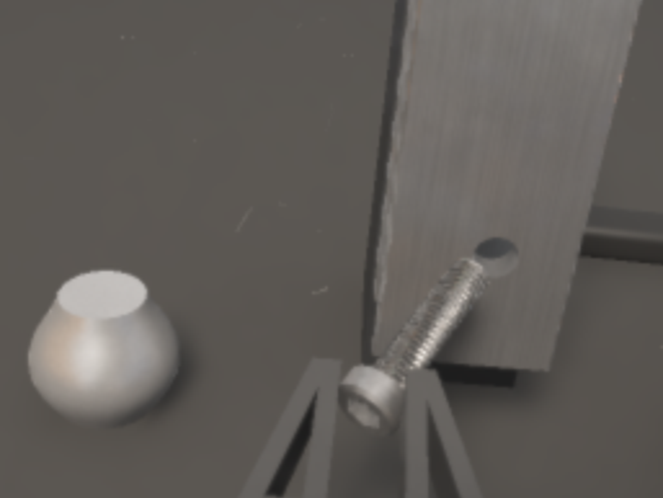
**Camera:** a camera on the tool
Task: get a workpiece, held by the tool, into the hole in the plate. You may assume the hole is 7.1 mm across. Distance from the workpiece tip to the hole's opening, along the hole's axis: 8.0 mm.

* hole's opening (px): (495, 257)
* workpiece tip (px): (471, 273)
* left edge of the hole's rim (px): (472, 261)
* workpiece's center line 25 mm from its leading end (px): (376, 396)
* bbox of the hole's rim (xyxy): [472, 237, 518, 277]
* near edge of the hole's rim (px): (492, 237)
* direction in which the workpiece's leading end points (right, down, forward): [0.54, -0.61, 0.58]
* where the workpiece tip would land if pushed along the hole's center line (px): (467, 245)
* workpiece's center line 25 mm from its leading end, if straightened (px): (488, 383)
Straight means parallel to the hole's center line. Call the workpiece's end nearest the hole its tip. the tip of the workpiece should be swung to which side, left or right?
left
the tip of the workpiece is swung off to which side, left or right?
right
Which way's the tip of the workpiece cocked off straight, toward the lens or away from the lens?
Toward
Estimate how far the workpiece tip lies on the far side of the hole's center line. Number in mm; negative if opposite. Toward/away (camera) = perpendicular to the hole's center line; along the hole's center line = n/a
-3.0
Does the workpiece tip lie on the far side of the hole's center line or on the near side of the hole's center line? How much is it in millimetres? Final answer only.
near side, 3.0 mm
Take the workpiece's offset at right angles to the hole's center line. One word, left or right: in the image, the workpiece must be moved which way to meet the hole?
right
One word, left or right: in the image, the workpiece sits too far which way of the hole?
left
